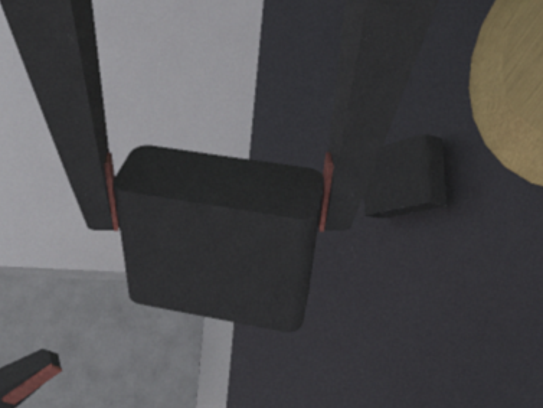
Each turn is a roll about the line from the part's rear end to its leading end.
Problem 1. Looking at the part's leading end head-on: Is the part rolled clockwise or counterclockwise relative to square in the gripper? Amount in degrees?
14 degrees counterclockwise
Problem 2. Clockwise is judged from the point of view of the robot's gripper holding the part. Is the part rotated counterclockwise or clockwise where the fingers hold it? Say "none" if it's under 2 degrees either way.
Clockwise
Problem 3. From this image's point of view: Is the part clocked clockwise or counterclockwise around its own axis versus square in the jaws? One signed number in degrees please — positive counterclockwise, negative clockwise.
-14
